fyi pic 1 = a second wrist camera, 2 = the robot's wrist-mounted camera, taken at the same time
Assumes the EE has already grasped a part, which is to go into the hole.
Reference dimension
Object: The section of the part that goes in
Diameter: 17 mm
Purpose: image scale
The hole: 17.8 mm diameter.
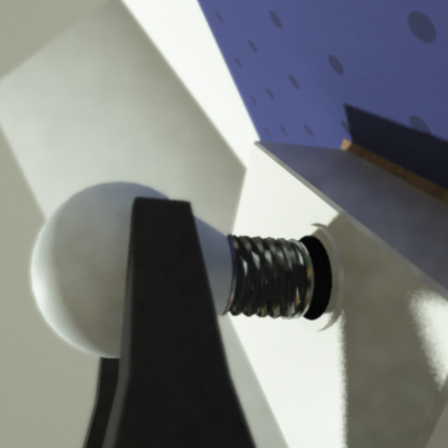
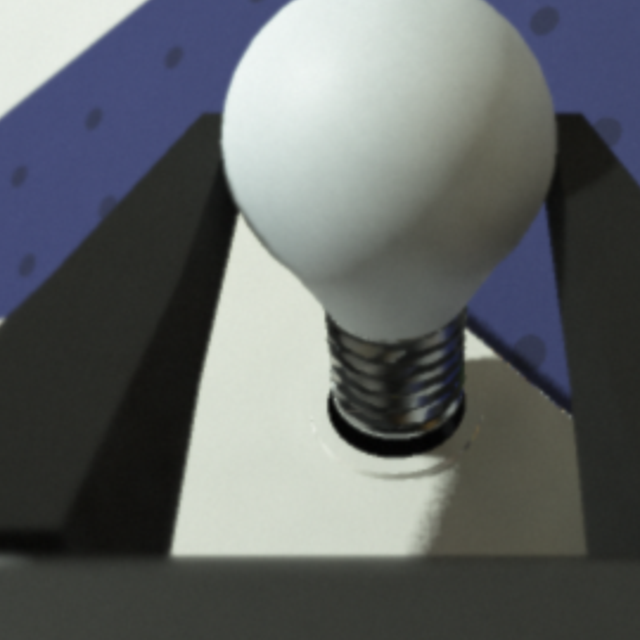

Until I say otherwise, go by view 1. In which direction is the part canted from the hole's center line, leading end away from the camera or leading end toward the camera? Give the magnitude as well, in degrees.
0°

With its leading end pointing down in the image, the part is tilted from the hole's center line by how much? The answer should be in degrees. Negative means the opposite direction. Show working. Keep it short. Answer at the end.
Leading end at (295, 278)
50 mm back along its center line: (55, 261)
If it were straight, that would be at (54, 265)
The difference has a component of 3.7 px up in the image
At about 5.23 px/mm, that's 3.7 / 5.23 = 0.7 mm
Its back end leans asin(0.7 / 50) = 1° that way, so its leading end points down in the image
Answer: 1

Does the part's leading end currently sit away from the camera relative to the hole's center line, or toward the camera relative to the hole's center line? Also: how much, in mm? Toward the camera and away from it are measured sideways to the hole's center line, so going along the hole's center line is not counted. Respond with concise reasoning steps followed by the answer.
View 1: leading end at (295, 278), hole at (308, 276)
View 2: leading end at (398, 387), hole at (396, 401)
Let g be the gap along the axis, d the offset away from view 1's camera, and s the offset downward in view 1
s ≈ 0.6 mm
In view 1 it looks 2.6 mm out along the axis: 0.87 g + 0.49 d = 2.6
In view 2 it looks 0.3 mm across the axis (right is positive): -0.93 d - 0.37 s = 0.3
Solving: g = 3.3 mm, d = -0.6 mm
Answer: toward, 0.6 mm
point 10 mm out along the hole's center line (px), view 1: (264, 274)
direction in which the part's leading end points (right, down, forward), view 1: [0.99, 0.10, 0.14]
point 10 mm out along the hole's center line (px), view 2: (395, 346)
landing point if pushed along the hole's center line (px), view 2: (398, 405)
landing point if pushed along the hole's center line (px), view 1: (309, 279)

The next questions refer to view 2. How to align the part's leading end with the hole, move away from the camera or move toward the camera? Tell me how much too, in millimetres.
away, 0.7 mm

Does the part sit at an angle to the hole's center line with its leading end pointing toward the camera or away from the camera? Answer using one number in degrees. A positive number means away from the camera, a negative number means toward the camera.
-1
